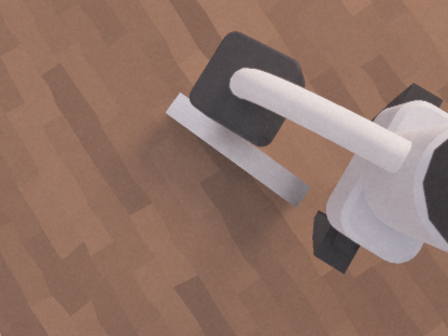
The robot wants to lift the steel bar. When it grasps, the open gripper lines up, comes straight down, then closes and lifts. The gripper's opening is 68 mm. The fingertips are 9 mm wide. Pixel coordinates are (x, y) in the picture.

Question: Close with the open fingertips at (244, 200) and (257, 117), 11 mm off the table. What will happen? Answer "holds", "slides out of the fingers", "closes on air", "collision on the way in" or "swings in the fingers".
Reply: swings in the fingers
